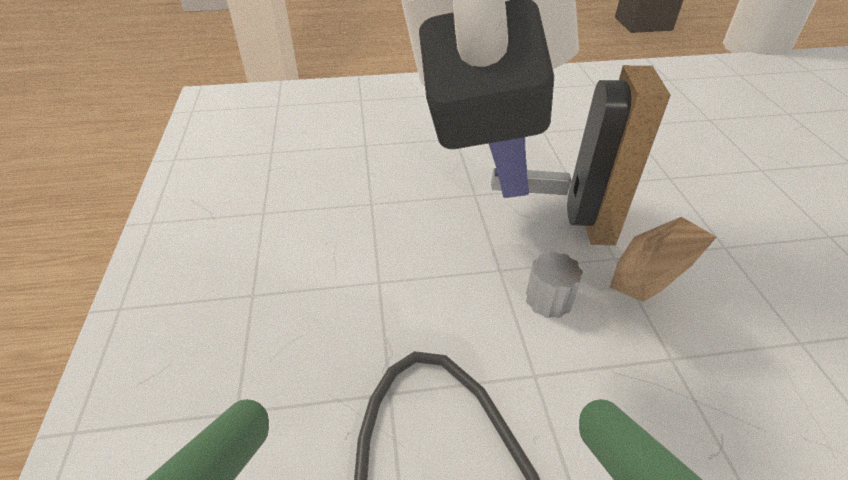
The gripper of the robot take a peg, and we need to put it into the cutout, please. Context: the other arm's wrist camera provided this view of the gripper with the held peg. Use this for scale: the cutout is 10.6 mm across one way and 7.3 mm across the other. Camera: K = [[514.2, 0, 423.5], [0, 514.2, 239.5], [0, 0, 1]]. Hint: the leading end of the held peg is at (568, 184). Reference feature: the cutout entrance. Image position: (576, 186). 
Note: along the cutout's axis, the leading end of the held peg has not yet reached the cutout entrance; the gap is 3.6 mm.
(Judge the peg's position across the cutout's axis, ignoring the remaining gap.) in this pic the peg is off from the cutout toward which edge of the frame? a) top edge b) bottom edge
a

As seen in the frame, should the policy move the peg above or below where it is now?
Below

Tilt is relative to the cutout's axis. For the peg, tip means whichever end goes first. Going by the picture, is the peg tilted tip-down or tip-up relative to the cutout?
tip-down

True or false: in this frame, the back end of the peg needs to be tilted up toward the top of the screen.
False

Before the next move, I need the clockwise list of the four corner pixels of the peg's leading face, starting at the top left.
(569, 171), (571, 180), (566, 196), (565, 187)

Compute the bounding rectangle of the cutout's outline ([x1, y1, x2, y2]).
[573, 173, 579, 199]

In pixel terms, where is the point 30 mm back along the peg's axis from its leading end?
(508, 180)

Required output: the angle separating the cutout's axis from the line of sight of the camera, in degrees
76°

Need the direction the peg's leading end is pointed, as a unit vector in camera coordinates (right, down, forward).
[1.00, 0.07, -0.01]

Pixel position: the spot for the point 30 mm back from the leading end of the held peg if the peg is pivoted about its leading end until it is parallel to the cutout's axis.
(508, 182)

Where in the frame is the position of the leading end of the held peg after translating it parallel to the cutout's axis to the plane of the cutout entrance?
(575, 184)

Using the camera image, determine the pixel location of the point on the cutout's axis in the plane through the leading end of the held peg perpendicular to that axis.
(569, 186)
